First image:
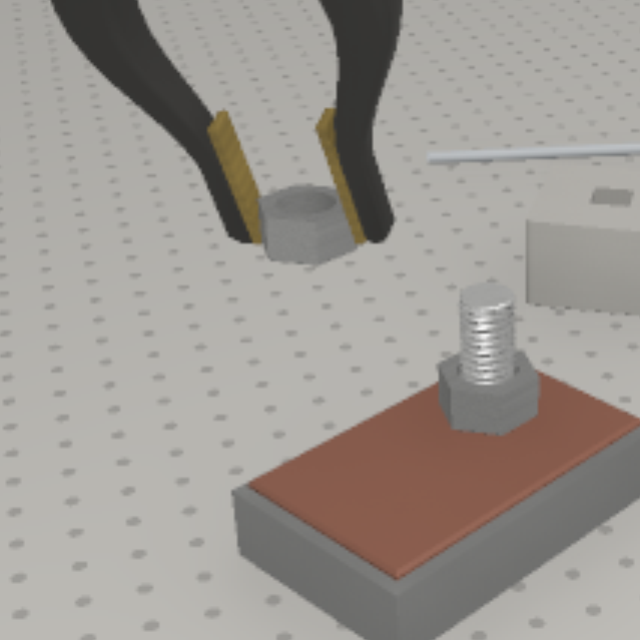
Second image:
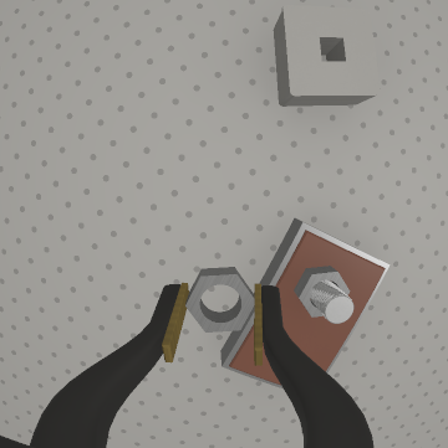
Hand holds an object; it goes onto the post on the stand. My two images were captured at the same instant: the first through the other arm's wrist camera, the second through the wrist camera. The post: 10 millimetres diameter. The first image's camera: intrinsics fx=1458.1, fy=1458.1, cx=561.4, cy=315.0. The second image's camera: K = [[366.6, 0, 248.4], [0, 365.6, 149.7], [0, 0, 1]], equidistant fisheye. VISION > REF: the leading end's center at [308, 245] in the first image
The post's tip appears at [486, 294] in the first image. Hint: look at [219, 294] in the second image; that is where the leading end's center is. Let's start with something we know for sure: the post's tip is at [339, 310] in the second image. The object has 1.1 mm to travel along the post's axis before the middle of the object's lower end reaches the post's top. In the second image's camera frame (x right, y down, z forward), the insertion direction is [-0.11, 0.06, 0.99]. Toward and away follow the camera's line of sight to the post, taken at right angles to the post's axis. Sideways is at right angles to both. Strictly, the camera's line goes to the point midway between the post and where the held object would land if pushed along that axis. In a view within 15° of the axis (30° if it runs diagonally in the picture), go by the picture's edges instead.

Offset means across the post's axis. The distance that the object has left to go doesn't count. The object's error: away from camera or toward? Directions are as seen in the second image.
Toward the camera.
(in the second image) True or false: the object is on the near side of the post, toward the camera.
True
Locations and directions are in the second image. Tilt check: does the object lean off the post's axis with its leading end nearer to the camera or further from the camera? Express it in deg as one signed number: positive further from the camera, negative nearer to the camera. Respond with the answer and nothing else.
1
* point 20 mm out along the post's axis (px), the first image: [485, 188]
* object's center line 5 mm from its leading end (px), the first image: [307, 220]
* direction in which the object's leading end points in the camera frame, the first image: [-0.02, 0.89, 0.46]
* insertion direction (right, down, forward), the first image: [-0.01, 0.88, 0.48]
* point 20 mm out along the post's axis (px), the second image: [365, 336]
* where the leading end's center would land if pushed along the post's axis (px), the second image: [219, 293]
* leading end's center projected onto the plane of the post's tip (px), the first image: [309, 251]
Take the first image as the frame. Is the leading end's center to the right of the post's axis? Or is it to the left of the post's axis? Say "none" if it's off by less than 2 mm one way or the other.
left
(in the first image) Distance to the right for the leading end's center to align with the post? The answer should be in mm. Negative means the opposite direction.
30.9
